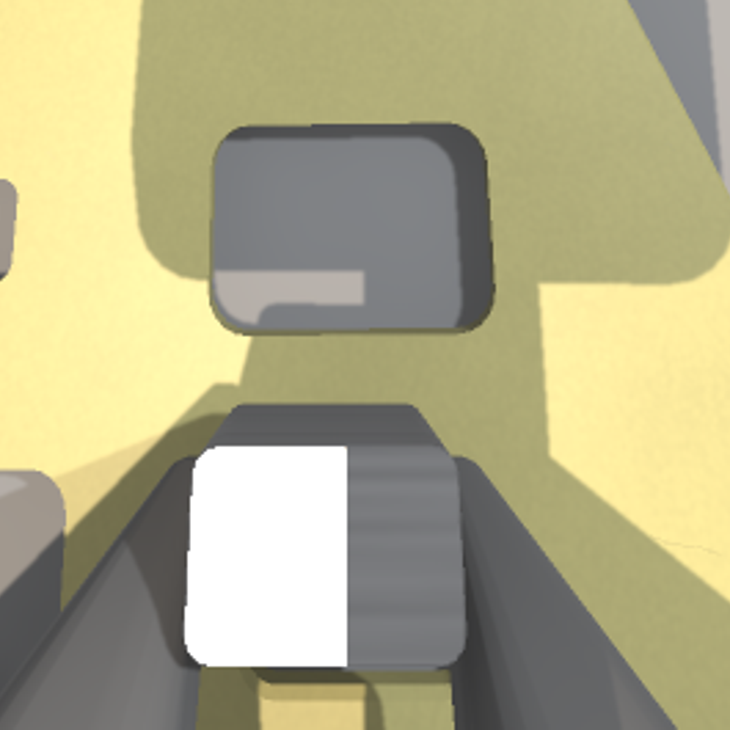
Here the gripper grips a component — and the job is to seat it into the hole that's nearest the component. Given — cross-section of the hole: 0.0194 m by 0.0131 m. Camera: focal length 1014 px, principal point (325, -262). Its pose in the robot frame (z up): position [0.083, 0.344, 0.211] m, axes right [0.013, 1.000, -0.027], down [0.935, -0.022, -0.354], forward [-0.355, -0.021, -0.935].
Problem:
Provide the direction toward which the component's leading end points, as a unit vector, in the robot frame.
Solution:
[0.13, -0.03, -0.99]
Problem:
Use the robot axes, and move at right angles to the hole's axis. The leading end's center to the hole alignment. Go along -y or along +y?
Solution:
+y
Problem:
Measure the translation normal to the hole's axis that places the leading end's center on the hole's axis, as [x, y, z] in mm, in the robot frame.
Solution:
[9.5, 2.5, 0.0]
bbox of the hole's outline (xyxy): [244, 501, 474, 689]
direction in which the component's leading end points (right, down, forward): [0.00, 0.47, 0.88]
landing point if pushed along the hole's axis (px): (326, 462)
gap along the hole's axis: 5.2 mm
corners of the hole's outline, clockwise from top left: (246, 502), (465, 501), (474, 689), (244, 689)
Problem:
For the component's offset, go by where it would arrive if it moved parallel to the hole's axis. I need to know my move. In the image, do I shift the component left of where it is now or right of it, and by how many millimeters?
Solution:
Right of it, 3.1 mm
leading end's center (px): (325, 481)
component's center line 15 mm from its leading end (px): (325, 517)
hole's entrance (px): (357, 593)
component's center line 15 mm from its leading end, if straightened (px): (319, 550)
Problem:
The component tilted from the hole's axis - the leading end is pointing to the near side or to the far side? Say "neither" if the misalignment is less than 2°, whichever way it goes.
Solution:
far side
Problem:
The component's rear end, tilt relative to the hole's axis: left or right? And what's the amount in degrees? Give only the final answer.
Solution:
1.2° right
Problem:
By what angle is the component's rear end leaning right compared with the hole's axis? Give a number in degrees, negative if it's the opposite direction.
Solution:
+1.2
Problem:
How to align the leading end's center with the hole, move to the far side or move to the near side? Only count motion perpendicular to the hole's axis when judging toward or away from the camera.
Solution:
far side
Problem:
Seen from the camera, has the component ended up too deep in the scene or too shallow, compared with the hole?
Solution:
Too shallow
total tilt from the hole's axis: 7.5°
